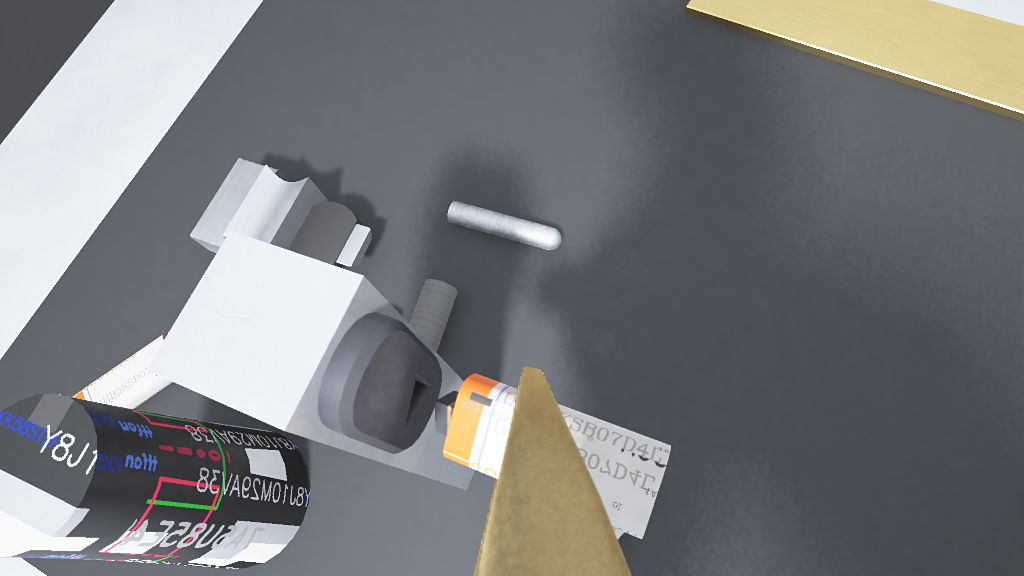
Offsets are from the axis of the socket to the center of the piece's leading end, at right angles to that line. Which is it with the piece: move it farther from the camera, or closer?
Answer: Move it closer to the camera, 4.8 mm.

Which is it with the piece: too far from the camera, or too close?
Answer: Too far from the camera, 4.8 mm.

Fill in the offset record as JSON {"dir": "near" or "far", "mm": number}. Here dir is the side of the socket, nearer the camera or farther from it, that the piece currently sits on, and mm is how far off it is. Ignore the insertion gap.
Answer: {"dir": "far", "mm": 4.8}

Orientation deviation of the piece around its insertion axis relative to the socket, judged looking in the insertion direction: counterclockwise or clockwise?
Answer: counterclockwise

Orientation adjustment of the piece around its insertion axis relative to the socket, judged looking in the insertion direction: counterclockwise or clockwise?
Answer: clockwise

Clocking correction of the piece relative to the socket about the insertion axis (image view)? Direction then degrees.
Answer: CW 28 deg
